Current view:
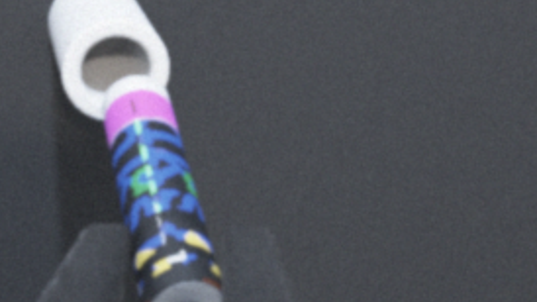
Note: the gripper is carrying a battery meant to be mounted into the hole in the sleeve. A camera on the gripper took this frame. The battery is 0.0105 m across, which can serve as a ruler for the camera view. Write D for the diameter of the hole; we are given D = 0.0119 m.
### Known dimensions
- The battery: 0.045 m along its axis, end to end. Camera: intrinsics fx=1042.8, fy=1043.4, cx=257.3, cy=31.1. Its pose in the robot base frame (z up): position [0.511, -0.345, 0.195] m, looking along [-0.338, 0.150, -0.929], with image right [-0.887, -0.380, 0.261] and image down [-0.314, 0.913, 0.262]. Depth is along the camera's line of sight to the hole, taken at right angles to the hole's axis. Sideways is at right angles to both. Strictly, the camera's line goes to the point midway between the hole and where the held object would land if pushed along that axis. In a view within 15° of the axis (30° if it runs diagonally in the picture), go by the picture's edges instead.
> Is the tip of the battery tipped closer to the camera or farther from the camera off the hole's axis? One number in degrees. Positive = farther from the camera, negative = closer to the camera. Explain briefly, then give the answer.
Tip at (134, 102)
30 mm back along its center line: (167, 232)
If it were straight, that would be at (169, 175)
The difference has a component of 54.9 px farther from the camera
At about 6.72 px/mm, that's 54.9 / 6.72 = 8.2 mm
Its rear end leans asin(8.2 / 30) = 16° that way, so its tip points closer to the camera
=> -16
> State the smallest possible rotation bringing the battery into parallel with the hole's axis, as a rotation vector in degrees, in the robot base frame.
[16, 6, 0]
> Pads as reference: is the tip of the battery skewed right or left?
left
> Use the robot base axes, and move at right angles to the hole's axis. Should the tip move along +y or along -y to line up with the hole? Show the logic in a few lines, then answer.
Move right ≈ -0.6 mm, along [-0.71, -0.70, 0.00]
Move farther from the camera ≈ -3.2 mm, along [-0.70, 0.71, 0.00]
y: -0.6 × -0.7 + -3.2 × 0.71 = -1.9 mm
=> -y
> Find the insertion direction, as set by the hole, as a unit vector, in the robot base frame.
[0.00, 0.00, -1.00]
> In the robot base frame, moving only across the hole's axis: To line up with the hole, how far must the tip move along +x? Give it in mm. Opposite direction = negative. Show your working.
Move right ≈ -0.6 mm, along [-0.71, -0.70, 0.00]
Move farther from the camera ≈ -3.2 mm, along [-0.70, 0.71, 0.00]
x: -0.6 × -0.71 + -3.2 × -0.7 = 2.7 mm
=> 2.7
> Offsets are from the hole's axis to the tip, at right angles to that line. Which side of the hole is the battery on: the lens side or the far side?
the far side
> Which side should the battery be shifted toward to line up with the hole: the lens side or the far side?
the lens side
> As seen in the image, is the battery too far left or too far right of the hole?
Too far right
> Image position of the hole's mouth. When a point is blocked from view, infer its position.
(116, 71)
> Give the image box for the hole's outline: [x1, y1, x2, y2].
[80, 37, 152, 105]
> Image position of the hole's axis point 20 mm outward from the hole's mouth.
(135, 112)
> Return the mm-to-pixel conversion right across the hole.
6.1
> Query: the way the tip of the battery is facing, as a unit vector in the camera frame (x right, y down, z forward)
[-0.24, -0.54, 0.81]
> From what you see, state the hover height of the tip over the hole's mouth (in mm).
7.8 mm
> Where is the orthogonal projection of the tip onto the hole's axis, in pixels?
(123, 86)
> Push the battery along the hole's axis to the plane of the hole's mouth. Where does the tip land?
(127, 86)
